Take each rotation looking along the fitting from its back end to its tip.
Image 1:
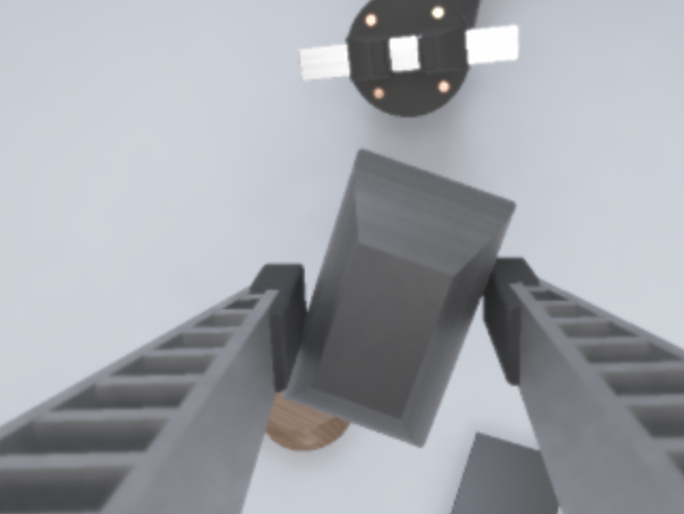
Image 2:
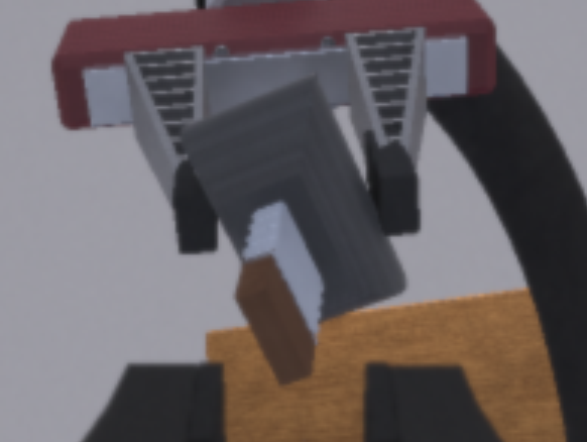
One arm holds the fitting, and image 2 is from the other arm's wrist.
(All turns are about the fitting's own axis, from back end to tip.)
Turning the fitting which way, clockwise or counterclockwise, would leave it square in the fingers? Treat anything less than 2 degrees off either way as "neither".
Counterclockwise

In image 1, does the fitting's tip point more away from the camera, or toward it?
Away

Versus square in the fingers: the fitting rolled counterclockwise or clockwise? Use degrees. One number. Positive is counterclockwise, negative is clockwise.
-20
